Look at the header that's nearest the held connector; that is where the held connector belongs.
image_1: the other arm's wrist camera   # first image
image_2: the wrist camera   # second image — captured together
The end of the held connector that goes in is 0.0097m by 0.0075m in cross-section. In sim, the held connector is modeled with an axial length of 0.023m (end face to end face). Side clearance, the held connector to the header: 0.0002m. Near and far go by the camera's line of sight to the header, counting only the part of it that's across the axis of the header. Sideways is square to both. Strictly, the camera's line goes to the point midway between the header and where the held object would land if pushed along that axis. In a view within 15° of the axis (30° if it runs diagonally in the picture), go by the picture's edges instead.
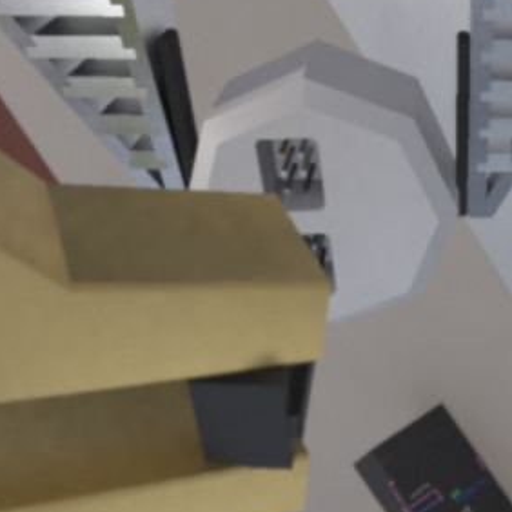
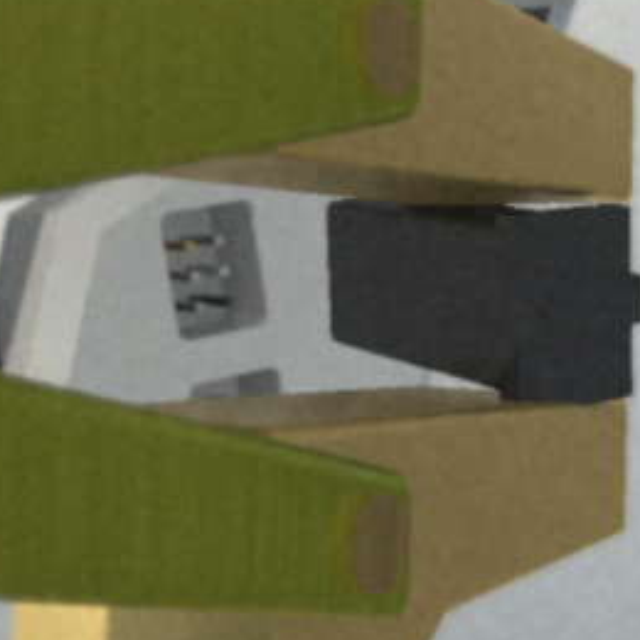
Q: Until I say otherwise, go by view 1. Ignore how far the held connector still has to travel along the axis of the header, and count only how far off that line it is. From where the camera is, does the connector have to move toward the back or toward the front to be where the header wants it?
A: back
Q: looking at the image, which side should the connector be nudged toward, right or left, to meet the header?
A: left
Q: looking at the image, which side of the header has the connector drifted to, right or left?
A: right
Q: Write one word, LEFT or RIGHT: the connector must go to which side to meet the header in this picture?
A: LEFT
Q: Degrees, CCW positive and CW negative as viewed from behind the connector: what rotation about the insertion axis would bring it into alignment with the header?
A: 5°
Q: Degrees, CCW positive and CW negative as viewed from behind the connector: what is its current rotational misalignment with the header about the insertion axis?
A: -5°
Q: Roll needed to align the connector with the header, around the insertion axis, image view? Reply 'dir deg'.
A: ccw 5
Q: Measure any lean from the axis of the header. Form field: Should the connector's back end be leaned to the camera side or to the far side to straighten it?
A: The back end should be leaned 5° to the camera side.
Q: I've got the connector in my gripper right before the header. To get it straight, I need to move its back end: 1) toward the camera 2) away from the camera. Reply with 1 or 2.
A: 1
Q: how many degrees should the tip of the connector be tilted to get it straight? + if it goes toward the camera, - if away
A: -5°
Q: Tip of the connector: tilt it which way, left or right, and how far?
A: 2° to the right
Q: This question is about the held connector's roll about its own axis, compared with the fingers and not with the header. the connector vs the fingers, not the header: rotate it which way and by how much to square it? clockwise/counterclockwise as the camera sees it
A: clockwise, 7°
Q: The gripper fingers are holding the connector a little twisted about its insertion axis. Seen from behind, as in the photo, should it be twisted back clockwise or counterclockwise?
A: Clockwise
